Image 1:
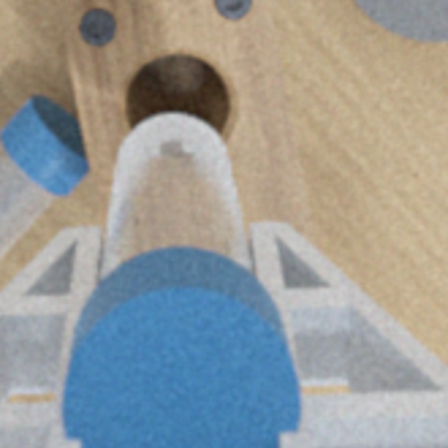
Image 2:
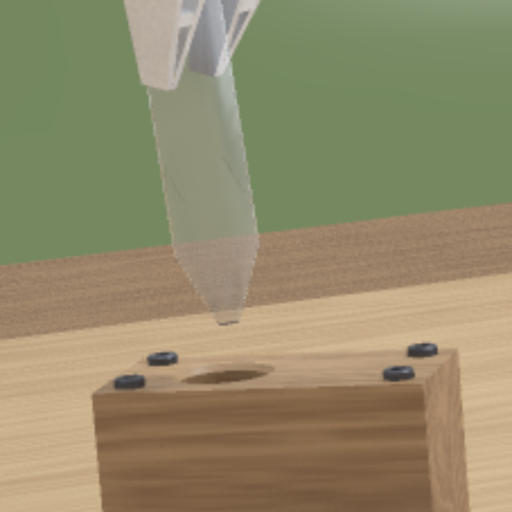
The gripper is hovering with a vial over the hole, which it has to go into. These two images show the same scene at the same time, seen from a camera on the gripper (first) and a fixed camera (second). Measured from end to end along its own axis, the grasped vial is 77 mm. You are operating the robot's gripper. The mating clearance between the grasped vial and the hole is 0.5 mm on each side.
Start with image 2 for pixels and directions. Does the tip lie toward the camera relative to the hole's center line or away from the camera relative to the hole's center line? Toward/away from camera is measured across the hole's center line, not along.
Toward
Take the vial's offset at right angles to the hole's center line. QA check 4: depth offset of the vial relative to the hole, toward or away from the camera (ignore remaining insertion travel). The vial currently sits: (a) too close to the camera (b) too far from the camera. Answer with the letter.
a
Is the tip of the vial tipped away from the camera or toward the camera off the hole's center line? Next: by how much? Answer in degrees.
Toward, 2°
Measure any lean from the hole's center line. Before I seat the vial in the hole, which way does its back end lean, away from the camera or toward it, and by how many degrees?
Away from the camera, by 2 degrees.
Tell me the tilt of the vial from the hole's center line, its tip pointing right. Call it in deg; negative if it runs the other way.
+4
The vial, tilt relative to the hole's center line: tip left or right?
Right
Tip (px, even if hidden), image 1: [172, 144]
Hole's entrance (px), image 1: [177, 107]
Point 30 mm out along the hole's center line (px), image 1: [181, 181]
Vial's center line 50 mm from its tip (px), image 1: [176, 275]
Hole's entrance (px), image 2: [223, 373]
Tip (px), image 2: [228, 323]
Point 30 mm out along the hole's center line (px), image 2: [209, 210]
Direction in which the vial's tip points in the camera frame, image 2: [0.14, 0.98, 0.13]
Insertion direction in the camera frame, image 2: [0.07, 0.98, 0.16]
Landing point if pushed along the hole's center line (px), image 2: [233, 374]
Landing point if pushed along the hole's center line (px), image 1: [171, 123]
